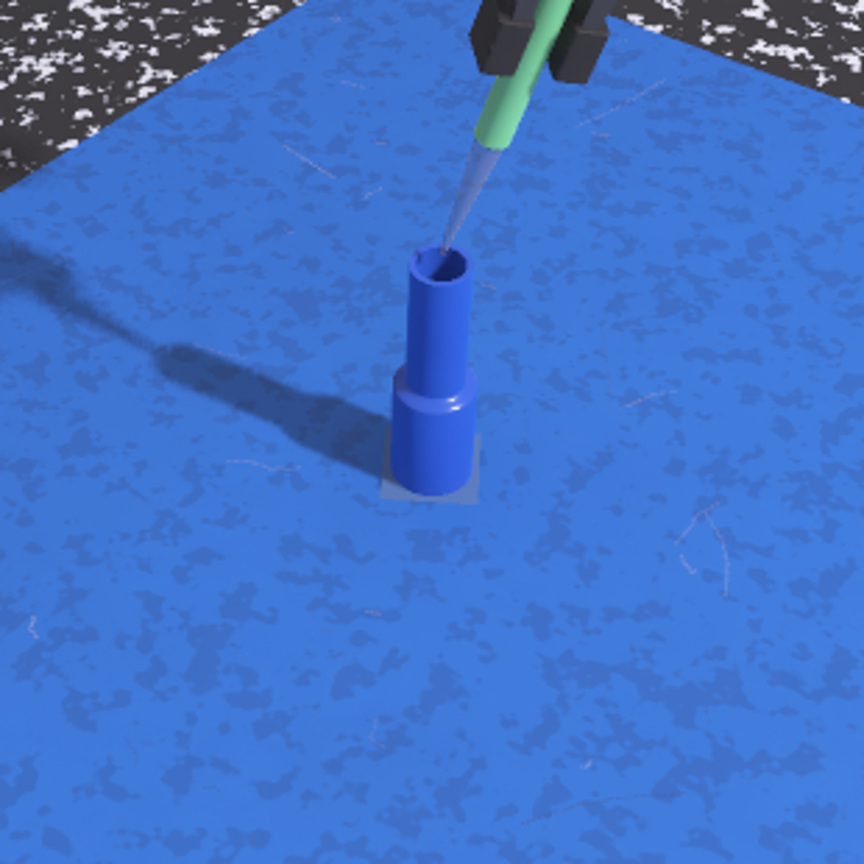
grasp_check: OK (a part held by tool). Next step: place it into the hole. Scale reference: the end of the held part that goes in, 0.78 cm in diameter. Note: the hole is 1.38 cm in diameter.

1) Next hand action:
Swing the part's rear end 15° to the left and 2° away from the viewer, pivoting on its leading end. Then guide it straight in.
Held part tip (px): (441, 252)
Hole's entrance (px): (441, 264)
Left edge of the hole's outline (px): (415, 263)
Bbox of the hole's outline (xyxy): [415, 247, 467, 281]
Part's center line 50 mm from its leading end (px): (502, 112)
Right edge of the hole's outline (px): (467, 265)
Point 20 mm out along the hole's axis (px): (444, 206)
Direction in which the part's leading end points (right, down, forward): [-0.25, 0.65, 0.72]
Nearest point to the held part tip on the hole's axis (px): (441, 252)
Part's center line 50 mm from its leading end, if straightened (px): (449, 99)
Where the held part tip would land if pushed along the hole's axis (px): (441, 264)
